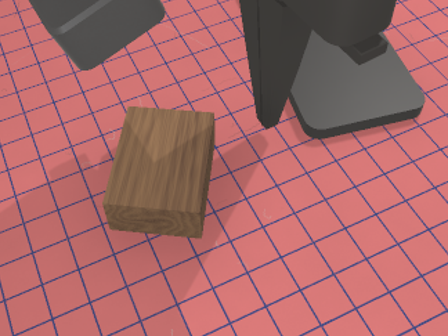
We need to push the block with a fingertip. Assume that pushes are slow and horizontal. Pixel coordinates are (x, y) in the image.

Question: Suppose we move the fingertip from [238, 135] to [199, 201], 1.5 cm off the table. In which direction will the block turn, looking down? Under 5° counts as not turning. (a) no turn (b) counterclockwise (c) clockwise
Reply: c
